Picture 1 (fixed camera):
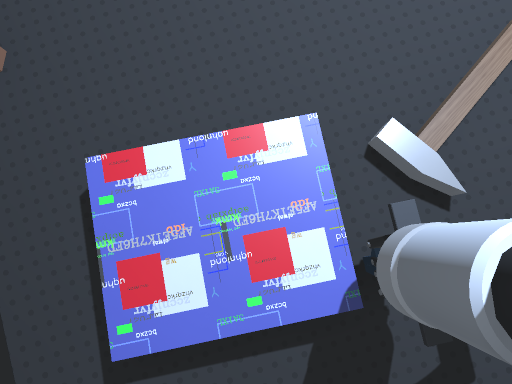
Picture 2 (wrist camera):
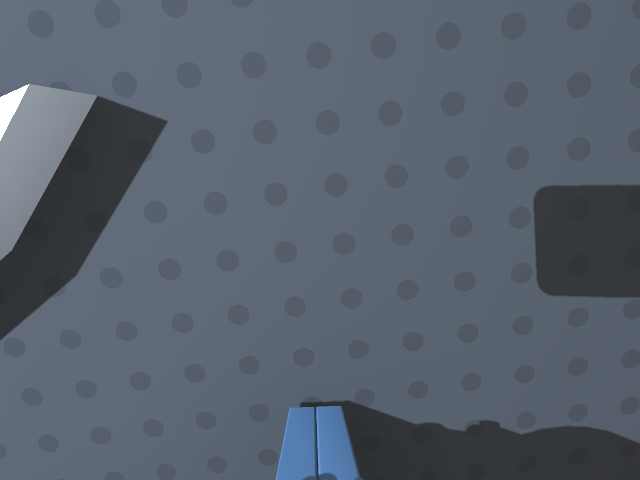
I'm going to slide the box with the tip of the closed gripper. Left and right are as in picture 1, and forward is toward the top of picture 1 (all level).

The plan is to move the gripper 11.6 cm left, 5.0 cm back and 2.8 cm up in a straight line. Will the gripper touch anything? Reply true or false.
true
